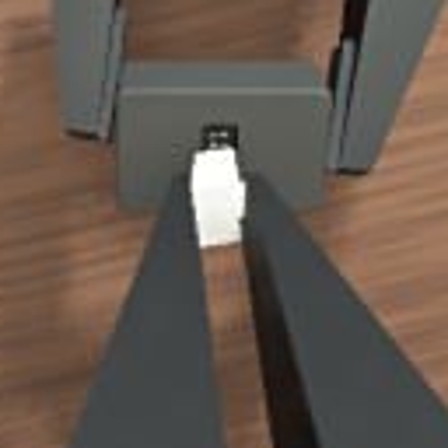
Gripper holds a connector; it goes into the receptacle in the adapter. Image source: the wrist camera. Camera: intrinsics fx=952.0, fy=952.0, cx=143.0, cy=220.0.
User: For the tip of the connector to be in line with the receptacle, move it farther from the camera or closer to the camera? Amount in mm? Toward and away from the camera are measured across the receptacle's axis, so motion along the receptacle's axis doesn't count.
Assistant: 2 mm farther

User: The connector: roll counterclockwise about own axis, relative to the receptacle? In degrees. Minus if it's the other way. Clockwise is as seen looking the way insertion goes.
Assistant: 13

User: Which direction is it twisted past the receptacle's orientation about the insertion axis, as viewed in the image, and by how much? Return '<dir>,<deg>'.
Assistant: counterclockwise,13

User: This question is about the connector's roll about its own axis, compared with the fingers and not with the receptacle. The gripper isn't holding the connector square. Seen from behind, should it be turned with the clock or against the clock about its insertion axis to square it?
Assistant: It should be turned with the clock.

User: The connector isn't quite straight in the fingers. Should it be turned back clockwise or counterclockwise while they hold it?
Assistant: It should be turned back clockwise, 13 degrees.

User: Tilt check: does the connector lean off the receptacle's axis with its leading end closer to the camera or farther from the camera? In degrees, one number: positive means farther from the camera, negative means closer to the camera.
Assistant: 1

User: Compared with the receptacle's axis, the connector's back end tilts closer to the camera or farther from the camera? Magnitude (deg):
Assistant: 1° closer
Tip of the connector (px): (218, 174)
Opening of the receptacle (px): (218, 147)
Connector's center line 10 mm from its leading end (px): (216, 199)
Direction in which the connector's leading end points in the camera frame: [0.10, -0.48, 0.87]
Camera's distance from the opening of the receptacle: 18.5 cm
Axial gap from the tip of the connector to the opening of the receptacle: 16 mm
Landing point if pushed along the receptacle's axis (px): (212, 137)
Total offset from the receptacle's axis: 2 mm
